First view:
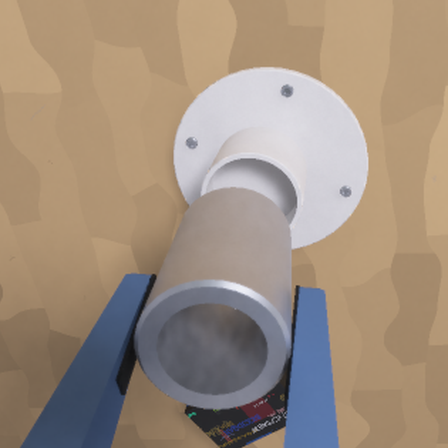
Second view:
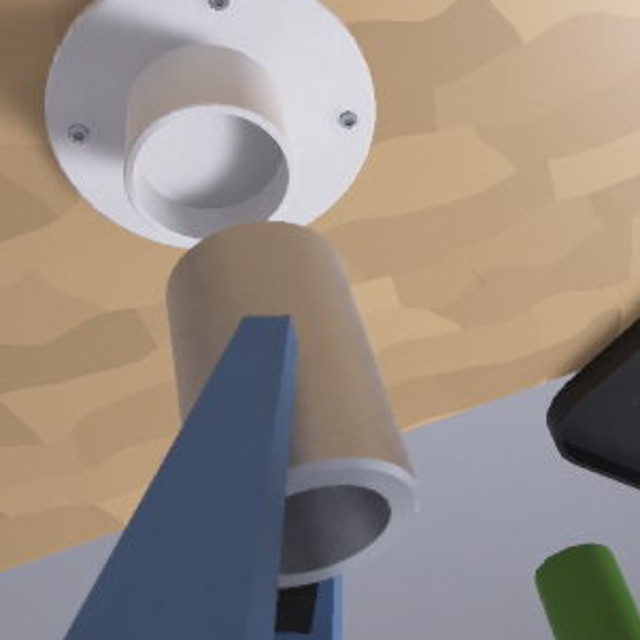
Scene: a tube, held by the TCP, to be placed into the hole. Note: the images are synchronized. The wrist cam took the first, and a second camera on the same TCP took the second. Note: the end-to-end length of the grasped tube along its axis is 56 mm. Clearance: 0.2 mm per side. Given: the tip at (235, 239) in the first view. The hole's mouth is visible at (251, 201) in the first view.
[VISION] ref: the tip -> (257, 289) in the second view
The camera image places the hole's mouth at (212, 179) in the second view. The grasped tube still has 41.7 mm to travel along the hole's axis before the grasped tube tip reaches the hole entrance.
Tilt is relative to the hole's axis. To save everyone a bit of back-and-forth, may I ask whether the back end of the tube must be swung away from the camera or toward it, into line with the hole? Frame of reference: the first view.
Away
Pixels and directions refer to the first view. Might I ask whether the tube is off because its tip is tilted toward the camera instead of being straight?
No
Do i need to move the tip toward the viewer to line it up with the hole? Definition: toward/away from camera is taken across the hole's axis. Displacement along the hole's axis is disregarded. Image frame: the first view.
no
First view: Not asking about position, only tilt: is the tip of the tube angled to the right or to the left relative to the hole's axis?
left
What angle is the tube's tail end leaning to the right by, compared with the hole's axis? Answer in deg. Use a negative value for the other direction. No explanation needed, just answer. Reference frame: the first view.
+3.2
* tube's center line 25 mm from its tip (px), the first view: (226, 280)
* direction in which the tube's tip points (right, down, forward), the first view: [-0.01, -0.36, 0.93]
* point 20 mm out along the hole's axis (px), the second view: (217, 229)
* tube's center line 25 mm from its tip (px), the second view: (279, 383)
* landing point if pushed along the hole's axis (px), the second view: (242, 175)
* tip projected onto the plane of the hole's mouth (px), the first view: (253, 185)
